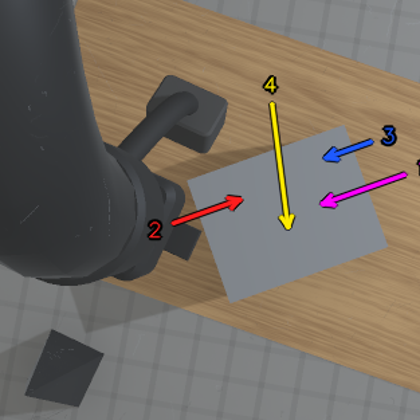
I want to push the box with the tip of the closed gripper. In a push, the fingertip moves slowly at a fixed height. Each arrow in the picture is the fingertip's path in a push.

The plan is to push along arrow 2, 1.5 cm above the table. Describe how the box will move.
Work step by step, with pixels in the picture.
The push goes from (173, 223) to (239, 199).
In the picture, it goes mostly right.
The center of mass is at (287, 213).
The push's line passes above the center of mass.
Pushing right, above the center of mass, turns it clockwise.
Answer: It slides, and turns clockwise by about 10° (seen from above).
